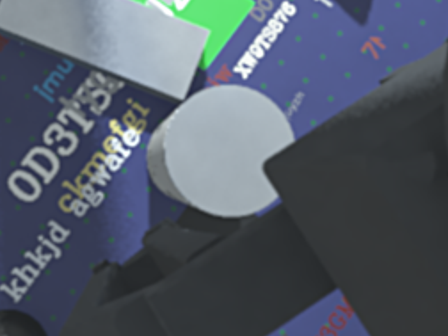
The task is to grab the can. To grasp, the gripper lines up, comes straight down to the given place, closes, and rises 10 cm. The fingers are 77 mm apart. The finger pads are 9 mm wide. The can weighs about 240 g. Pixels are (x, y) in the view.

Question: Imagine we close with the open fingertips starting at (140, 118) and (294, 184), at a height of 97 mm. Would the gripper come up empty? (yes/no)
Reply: no
